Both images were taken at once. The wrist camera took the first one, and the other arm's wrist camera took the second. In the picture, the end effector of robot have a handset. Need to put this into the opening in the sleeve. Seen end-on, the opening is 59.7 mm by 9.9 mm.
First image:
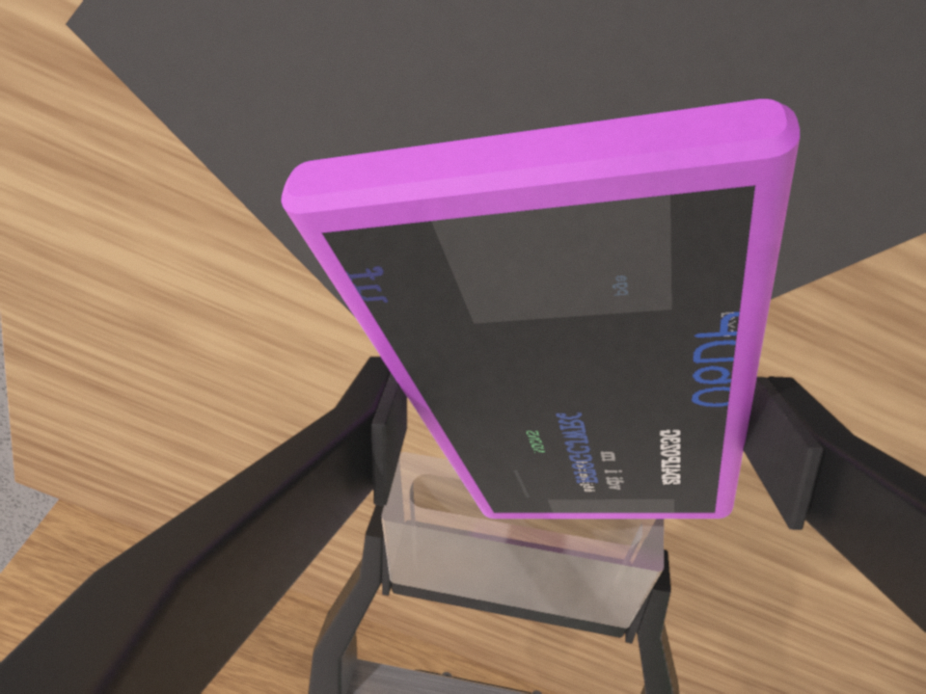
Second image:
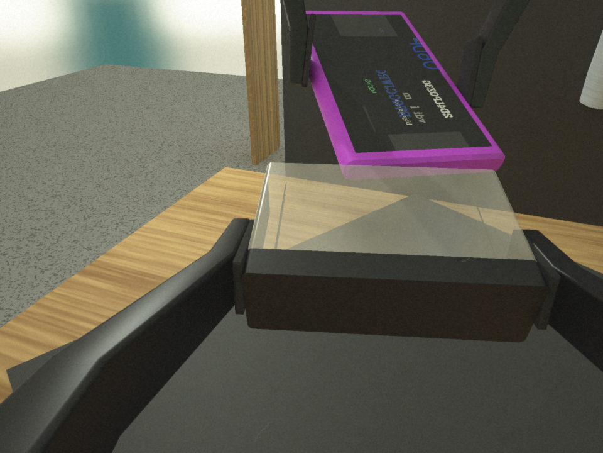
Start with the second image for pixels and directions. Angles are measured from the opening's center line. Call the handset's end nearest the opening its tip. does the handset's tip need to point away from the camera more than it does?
no

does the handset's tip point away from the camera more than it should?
yes

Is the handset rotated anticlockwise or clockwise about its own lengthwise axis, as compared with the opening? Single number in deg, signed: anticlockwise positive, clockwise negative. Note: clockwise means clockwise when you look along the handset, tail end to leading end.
+5

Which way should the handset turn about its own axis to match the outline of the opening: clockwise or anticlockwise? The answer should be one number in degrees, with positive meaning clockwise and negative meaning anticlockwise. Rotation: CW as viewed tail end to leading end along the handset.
+5

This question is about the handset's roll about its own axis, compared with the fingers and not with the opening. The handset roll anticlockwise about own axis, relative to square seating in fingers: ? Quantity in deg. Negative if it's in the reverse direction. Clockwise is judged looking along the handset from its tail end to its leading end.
-1

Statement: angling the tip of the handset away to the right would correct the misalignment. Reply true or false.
false

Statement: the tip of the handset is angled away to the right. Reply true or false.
true
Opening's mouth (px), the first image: [524, 508]
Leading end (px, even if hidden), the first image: [601, 502]
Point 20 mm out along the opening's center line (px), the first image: [532, 468]
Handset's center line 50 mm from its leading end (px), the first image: [577, 405]
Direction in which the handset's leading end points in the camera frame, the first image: [0.24, 0.53, 0.81]
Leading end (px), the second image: [427, 169]
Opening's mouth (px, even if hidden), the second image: [376, 193]
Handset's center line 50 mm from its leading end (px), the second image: [384, 87]
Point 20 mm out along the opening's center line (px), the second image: [373, 160]
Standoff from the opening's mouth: 12.8 mm
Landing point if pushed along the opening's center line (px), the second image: [433, 190]
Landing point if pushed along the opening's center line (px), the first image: [593, 527]

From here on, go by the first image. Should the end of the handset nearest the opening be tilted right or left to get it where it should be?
left

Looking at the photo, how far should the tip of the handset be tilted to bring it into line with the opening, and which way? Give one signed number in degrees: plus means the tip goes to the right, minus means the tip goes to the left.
-13°
